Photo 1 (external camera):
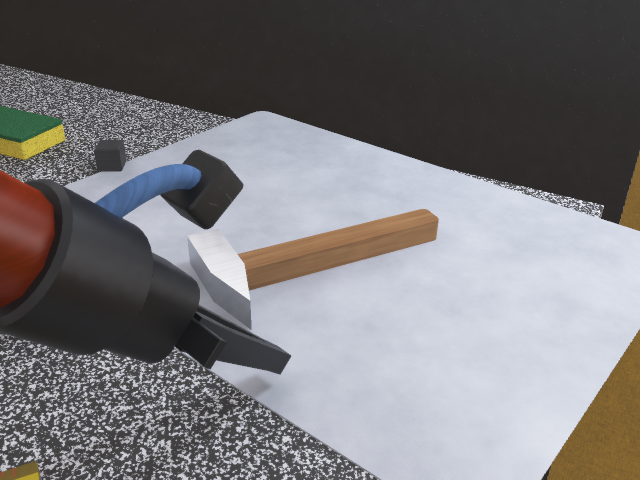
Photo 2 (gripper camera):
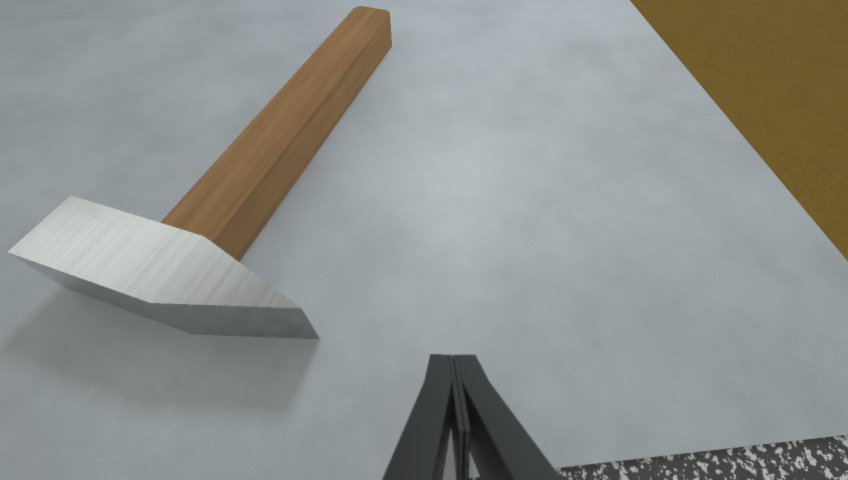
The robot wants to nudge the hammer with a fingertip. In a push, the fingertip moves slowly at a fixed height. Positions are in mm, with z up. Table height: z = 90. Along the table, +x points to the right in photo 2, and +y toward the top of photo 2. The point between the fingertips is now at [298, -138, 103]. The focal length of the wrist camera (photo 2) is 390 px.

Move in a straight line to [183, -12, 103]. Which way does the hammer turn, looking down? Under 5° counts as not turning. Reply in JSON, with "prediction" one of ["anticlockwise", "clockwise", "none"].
{"prediction": "anticlockwise"}

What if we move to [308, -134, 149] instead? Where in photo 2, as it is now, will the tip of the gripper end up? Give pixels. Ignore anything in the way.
[501, 311]

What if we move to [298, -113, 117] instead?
[452, 291]
